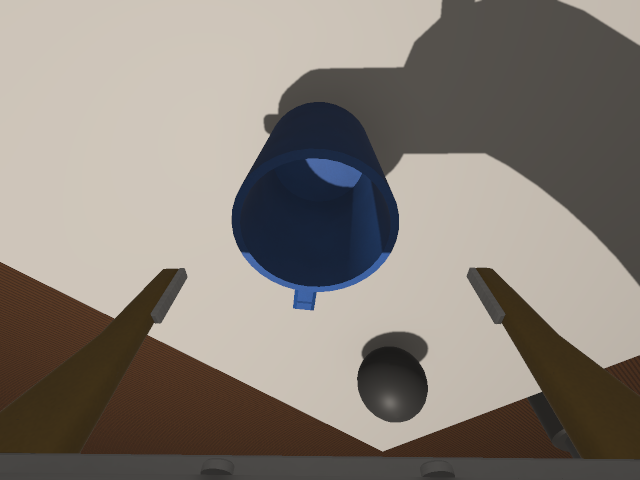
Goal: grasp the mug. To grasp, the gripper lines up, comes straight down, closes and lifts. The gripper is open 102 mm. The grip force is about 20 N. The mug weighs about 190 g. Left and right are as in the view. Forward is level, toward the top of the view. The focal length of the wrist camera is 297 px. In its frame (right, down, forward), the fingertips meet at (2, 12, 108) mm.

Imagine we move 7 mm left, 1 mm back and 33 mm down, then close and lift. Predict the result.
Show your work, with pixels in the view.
Open fingertips: (200, 227) and (422, 226)
Their height above the table: 80 mm
Way in: clear.
The fingers overlap it by 13 mm from their tips.
Width at the pads: 67 mm
Once gripped, the pads press on it about 10° from head-on.
Weight: about 190 g
Center of mass: (316, 192), 5 mm horizontally from the middle of where it's gripped
The pads can hold that.
Answer: It's held firmly, and lifts cleanly.

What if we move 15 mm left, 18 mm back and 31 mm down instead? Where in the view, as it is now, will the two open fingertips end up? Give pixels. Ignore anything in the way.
(189, 259) and (399, 258)

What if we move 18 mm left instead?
(137, 271) and (416, 271)
